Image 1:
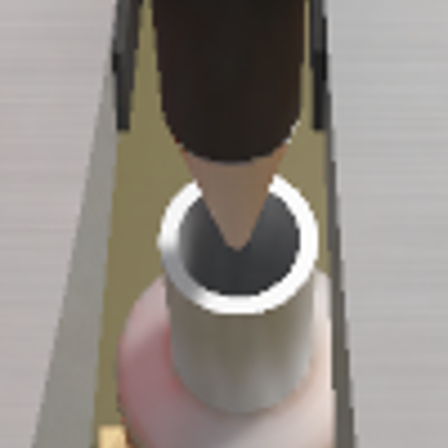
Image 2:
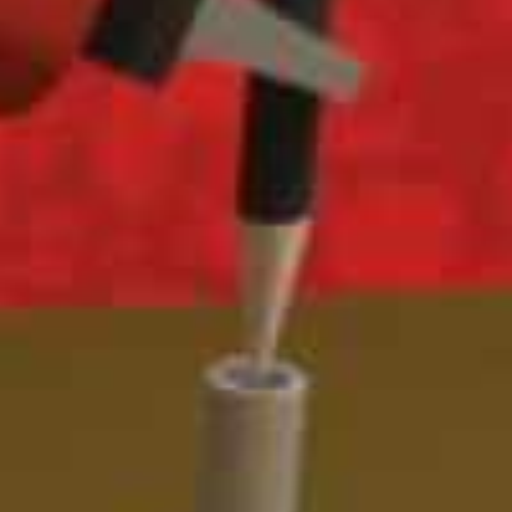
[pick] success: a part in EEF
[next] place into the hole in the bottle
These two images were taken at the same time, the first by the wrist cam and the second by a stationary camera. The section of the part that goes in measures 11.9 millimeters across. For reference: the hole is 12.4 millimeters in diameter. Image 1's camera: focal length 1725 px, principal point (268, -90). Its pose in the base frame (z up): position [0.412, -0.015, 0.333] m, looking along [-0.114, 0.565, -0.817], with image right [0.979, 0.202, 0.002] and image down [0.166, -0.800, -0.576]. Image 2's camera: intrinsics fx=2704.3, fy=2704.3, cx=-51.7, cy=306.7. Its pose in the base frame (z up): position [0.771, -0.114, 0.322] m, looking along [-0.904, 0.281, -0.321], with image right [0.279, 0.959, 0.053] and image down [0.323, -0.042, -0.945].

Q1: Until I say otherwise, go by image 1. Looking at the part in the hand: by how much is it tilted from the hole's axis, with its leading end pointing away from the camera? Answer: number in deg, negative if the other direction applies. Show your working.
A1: Leading end at (236, 237)
30 mm back along its center line: (231, 88)
If it were straight, that would be at (232, 89)
The difference has a component of 1.2 px away from the camera
At about 10.27 px/mm, that's 1.2 / 10.27 = 0.1 mm
Its upper end leans asin(0.1 / 30) = 0° that way
Answer: 0
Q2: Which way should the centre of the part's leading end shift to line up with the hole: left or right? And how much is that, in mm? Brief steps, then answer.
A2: Leading end at (236, 237), hole at (238, 239)
Gap along the axis ≈ 0.2 mm
Pushed straight in, it lands at (236, 237)
Its miss has a component of 1.8 px left
Scale that way ≈ 10.04 px/mm
Offset = 1.8 / 10.04 = 0.2 mm
Answer: right, 0.2 mm
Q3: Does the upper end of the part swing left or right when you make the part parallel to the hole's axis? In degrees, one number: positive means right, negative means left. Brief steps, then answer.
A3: Leading end at (236, 237)
30 mm back along its center line: (231, 88)
If it were straight, that would be at (232, 89)
The difference has a component of 0.8 px left
At about 11.71 px/mm, that's 0.8 / 11.71 = 0.1 mm
Its upper end leans asin(0.1 / 30) = 0° that way
Answer: 0
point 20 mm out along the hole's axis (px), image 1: (236, 145)
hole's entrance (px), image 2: (256, 377)
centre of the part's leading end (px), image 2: (256, 376)
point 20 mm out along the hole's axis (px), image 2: (267, 259)
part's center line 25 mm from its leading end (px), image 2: (270, 227)
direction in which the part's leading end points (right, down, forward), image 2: [-0.06, 0.95, 0.32]
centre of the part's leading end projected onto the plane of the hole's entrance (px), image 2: (256, 377)
